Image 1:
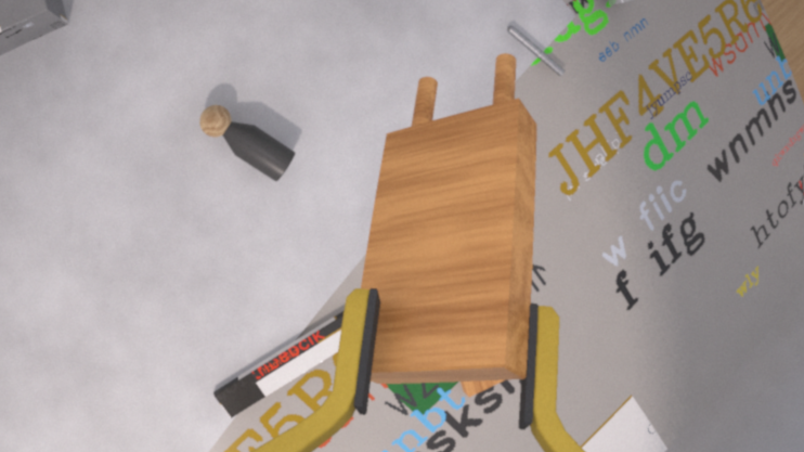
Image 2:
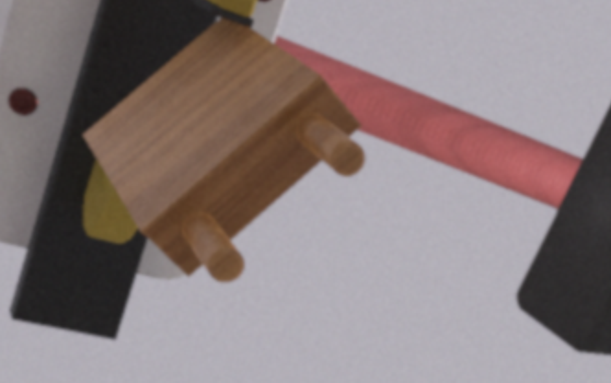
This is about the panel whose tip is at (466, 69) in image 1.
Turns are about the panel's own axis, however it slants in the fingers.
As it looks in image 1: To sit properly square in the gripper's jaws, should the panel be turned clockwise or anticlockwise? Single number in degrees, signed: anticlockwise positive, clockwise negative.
-31

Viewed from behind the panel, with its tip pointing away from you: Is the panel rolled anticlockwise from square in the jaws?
Yes

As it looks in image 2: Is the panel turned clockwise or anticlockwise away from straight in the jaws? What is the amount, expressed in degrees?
Clockwise, 31 deg
